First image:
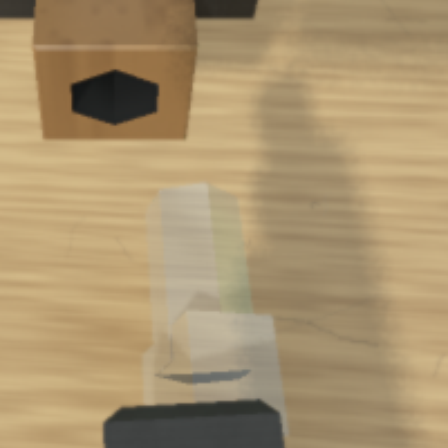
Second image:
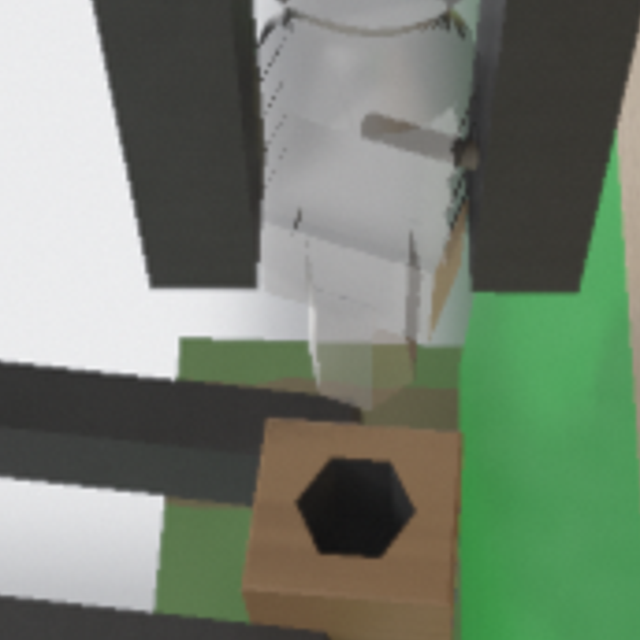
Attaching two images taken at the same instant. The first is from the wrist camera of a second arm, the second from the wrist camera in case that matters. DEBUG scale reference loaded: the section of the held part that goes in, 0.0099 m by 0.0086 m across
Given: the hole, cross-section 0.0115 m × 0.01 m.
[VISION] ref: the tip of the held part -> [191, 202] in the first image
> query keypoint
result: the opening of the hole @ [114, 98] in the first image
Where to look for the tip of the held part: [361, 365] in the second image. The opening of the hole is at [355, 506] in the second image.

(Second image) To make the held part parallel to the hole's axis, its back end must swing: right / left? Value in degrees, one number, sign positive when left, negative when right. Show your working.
Tip at [361, 365]
30 mm back along its center line: [364, 151]
If it were straight, that would be at [345, 159]
The difference has a component of 19.4 px right
At about 13.85 px/mm, that's 19.4 / 13.85 = 1.4 mm
Its back end leans asin(1.4 / 30) = 3° that way, so its tip points left
=> 3
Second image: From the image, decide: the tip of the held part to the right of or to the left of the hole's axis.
right
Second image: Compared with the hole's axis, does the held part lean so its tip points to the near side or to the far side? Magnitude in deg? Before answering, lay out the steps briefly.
If it were straight, the held part would be seen about 30° from end-on
It's seen about 31° from end-on
Its back end leans 31 - 30 = 1° to the far side, so its tip points to the near side
=> 1 deg to the near side
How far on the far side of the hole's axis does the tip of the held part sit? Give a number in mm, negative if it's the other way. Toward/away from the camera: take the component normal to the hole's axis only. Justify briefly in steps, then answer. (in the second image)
The second image: tip at [361, 365], hole at [355, 506]
The first image: tip at [191, 202], hole at [114, 98]
Let g be the gap along the axis, d the offset away from the second image's camera, and s the offset to the right in the second image
s ≈ 1.7 mm
In the second image it looks 12.4 mm out along the axis: 0.41 g + 0.91 d - 0.01 s = 12.4
In the first image it looks 10.8 mm out along the axis: 0.83 g - 0.1 d + 0.55 s = 10.8
Solving: g = 12.8 mm, d = 7.9 mm
=> 7.9
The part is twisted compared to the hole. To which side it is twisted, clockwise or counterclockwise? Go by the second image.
Clockwise
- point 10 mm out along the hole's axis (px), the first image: [115, 177]
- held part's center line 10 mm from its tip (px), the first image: [199, 297]
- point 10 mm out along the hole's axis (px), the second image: [350, 459]
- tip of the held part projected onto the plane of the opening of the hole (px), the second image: [367, 430]
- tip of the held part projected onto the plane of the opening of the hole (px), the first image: [184, 100]
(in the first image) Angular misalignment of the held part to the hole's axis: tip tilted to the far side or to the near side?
near side
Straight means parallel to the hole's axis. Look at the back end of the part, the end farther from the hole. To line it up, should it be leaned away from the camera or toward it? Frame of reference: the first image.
Toward it
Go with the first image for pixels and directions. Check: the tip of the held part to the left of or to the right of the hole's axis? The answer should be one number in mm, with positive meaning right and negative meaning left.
8.0
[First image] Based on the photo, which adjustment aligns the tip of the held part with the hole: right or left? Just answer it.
left
